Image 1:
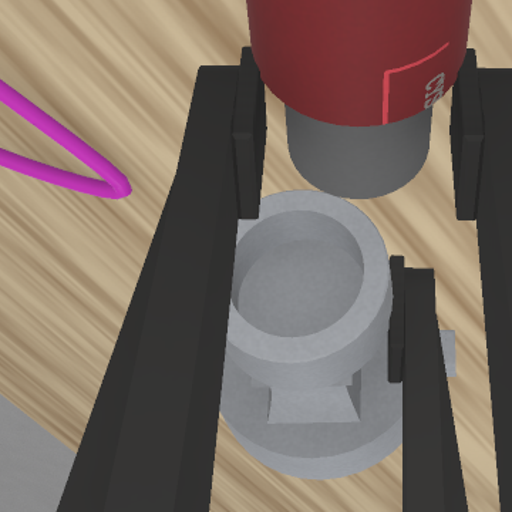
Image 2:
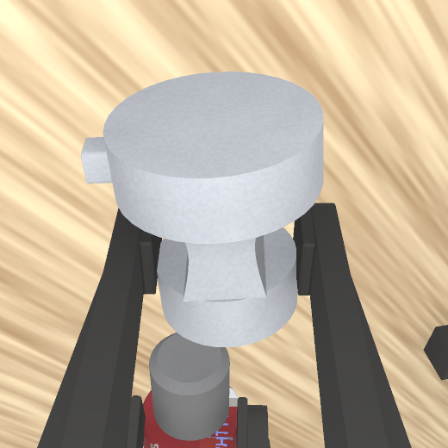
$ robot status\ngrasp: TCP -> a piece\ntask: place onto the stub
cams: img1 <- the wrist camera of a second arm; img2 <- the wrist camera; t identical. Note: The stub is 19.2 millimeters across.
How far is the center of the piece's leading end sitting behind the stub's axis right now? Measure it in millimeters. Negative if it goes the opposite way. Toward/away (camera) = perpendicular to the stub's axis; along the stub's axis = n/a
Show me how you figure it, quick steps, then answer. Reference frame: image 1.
Image 1: leading end at (295, 271), stub at (358, 147)
Image 2: leading end at (229, 298), stub at (189, 356)
Let g be the gap along the axis, d the offset away from image 1's camera, and s the offset to the right in image 1
s ≈ -9.7 mm
In image 1 it looks 18.7 mm out along the axis: 0.57 g - 0.82 d - 0.04 s = 18.7
In image 2 it looks 11.3 mm out along the axis: 0.63 g + 0.77 d + 0.11 s = 11.3
Solving: g = 25.4 mm, d = -4.7 mm
Answer: -4.7

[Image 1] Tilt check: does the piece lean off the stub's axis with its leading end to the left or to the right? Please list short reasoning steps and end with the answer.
Leading end at (295, 271)
30 mm back along its center line: (316, 344)
If it were straight, that would be at (302, 357)
The difference has a component of 14.6 px to the right
At about 5.88 px/mm, that's 14.6 / 5.88 = 2.5 mm
Its rear end leans asin(2.5 / 30) = 5° that way, so its leading end points to the left
Answer: Left

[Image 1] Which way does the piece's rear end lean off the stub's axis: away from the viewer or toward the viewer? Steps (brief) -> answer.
Leading end at (295, 271)
30 mm back along its center line: (316, 344)
If it were straight, that would be at (302, 357)
The difference has a component of 11.8 px away from the viewer
At about 5.42 px/mm, that's 11.8 / 5.42 = 2.2 mm
Its rear end leans asin(2.2 / 30) = 4° that way, so its leading end points toward the viewer
Answer: Away
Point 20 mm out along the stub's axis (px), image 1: (358, 223)
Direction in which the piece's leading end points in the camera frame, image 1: [-0.05, -0.55, -0.83]
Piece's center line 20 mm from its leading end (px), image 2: (222, 221)
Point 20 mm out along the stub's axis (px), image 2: (187, 297)
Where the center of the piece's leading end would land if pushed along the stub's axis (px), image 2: (228, 374)
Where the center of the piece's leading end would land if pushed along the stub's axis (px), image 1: (287, 178)

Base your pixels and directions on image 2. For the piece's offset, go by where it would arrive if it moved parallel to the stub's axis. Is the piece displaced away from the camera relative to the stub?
No

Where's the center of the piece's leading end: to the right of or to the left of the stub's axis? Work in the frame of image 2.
Right

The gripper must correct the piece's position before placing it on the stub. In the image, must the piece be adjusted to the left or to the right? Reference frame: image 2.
To the left
